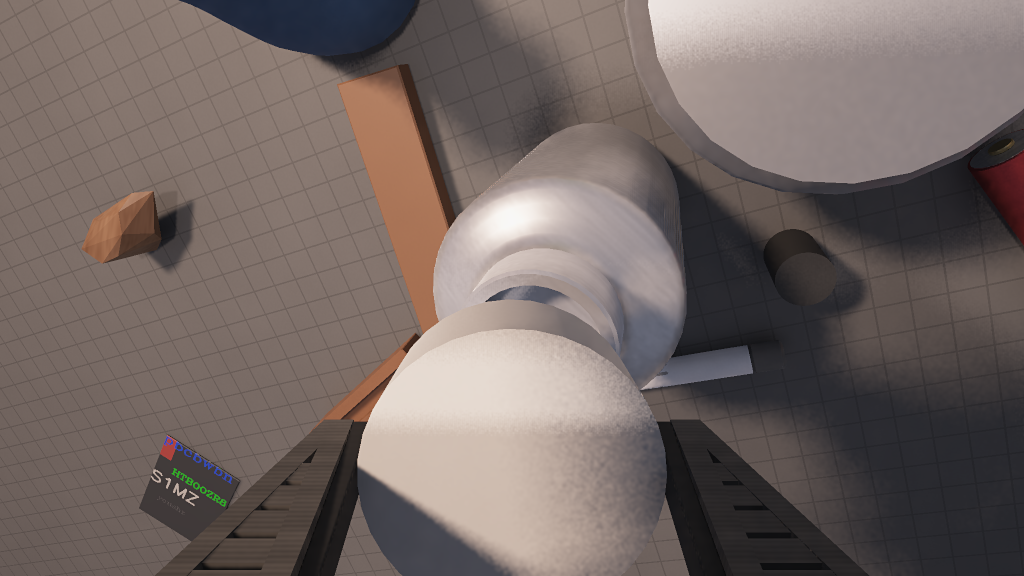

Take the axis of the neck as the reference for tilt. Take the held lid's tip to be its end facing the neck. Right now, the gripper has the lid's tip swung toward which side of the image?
Left
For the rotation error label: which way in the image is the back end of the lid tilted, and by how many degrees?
Right, 8°
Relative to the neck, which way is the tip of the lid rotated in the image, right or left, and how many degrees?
Left, 8 degrees
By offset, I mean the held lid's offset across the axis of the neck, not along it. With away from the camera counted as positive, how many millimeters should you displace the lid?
4 mm
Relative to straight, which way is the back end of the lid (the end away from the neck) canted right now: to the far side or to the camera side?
Camera side
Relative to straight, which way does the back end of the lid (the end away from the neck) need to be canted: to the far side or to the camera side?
Far side
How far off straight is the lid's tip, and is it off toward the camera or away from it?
16°, away from the camera
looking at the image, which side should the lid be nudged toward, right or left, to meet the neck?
left
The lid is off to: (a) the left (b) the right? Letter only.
b
